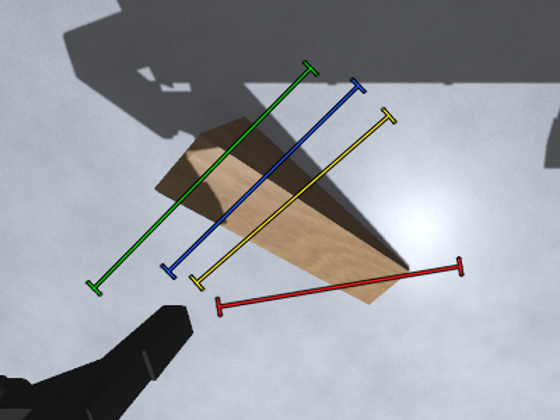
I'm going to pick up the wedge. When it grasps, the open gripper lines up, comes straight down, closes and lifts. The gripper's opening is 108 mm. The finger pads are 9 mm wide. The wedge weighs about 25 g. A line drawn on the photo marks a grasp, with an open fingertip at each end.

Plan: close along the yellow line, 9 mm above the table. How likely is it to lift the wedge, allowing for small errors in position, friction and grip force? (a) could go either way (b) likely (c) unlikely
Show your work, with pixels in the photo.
Open fingertips: (196, 282) and (388, 115)
Way in: clear.
The fingers overlap it by 16 mm from their tips.
Width at the pads: 25 mm
Once gripped, the pads press on it head-on.
Weight: about 25 g
Center of mass: (281, 207), 1 mm horizontally from the middle of where it's gripped
The pads can hold that.
Answer: b
